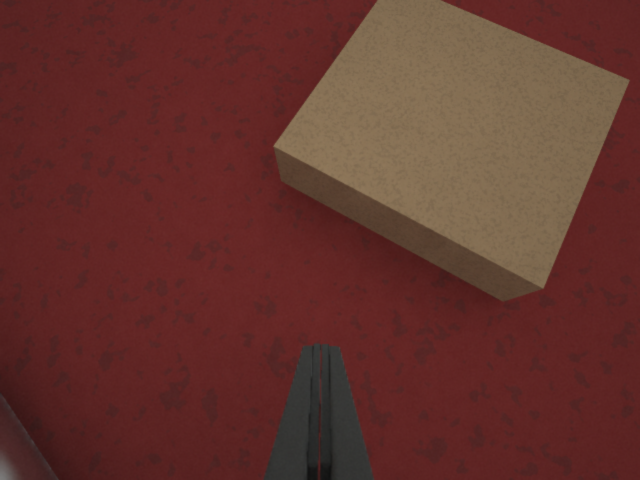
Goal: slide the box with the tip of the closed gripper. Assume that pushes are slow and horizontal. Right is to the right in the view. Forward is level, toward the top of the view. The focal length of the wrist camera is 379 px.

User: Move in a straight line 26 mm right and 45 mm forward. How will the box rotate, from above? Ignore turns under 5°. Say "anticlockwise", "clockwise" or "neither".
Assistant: neither
